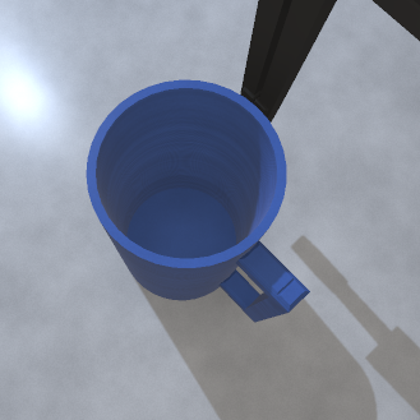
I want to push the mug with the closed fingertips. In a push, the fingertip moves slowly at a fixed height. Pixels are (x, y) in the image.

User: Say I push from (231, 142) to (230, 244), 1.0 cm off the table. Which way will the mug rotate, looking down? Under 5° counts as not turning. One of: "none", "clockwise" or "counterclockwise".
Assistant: clockwise

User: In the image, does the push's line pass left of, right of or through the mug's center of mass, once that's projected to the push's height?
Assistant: Right of it

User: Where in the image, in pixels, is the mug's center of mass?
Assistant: (191, 227)

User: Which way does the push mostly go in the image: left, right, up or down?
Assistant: down
